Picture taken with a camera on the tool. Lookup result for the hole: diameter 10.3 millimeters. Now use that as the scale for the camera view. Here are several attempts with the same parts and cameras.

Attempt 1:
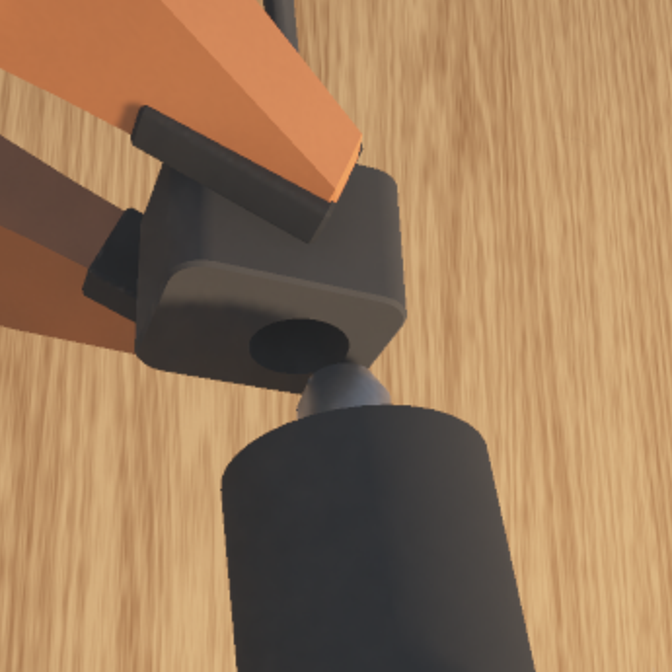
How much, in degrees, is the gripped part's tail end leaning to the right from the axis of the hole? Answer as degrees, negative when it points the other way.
5
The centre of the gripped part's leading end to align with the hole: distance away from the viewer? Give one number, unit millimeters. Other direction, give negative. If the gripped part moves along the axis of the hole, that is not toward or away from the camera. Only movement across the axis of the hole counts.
-5
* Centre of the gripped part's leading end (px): [340, 381]
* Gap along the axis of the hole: 1 mm

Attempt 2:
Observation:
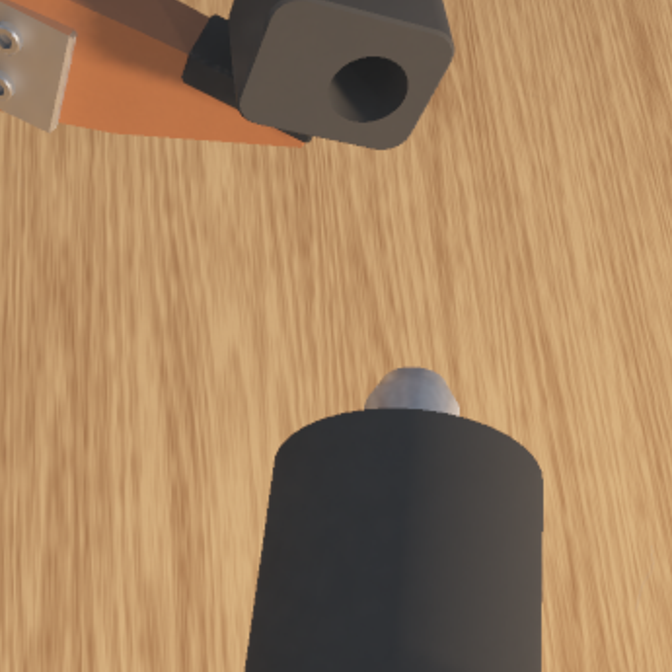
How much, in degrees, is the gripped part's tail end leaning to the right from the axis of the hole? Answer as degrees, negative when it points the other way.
-12
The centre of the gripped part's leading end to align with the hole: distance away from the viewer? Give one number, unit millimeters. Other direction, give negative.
2
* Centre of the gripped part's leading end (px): [413, 385]
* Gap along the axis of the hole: 47 mm

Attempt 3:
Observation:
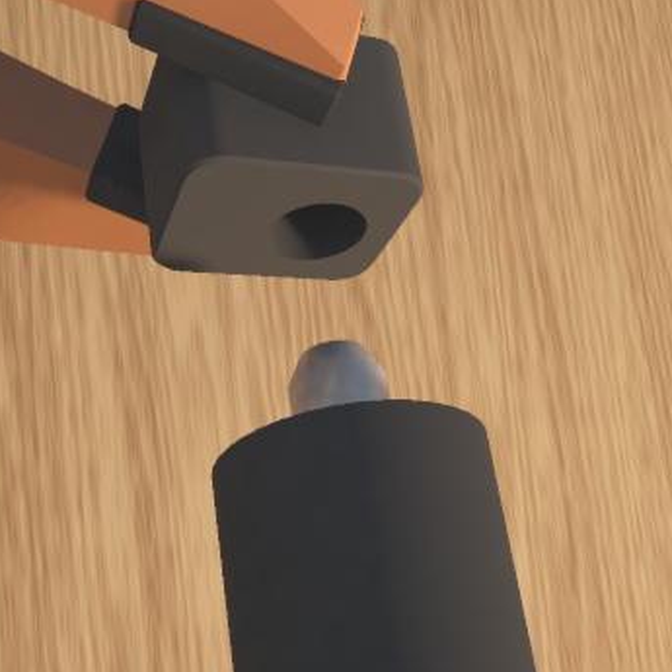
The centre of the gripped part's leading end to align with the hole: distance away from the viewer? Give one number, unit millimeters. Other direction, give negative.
-4
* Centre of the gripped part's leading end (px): [332, 356]
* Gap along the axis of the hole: 12 mm

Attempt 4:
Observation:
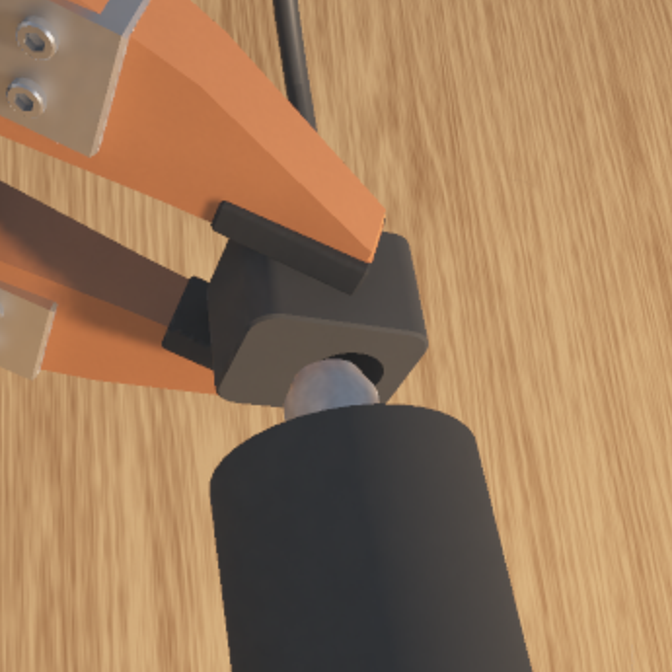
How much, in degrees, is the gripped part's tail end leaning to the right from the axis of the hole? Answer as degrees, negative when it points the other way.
2
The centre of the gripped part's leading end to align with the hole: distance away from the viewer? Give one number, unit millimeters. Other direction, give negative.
24
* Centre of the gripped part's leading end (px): [326, 377]
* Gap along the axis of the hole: 15 mm
